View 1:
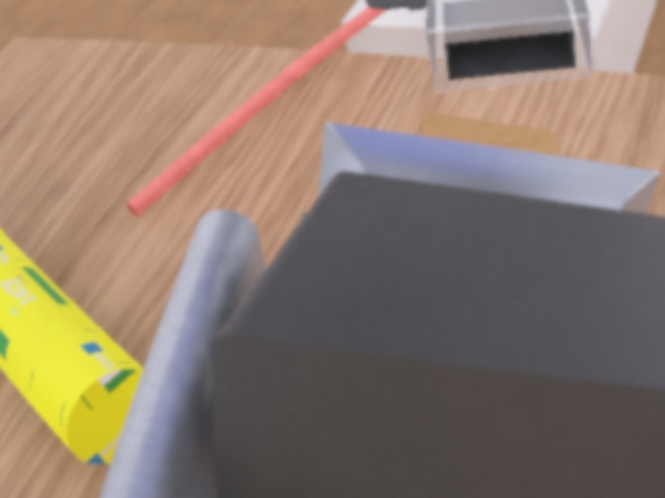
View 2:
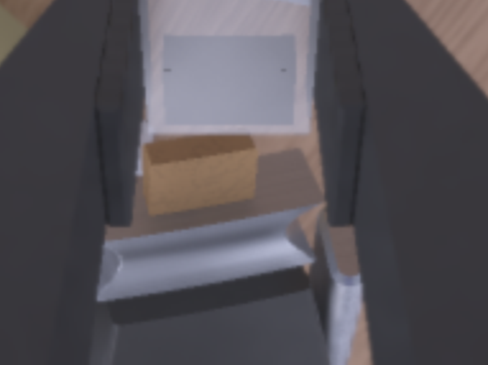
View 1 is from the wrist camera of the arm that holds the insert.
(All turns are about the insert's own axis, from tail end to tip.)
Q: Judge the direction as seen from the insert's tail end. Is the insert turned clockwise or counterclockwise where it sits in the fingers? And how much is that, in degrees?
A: 10° clockwise
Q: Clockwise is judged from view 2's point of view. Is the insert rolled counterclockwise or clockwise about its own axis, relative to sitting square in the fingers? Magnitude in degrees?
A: 10° counterclockwise
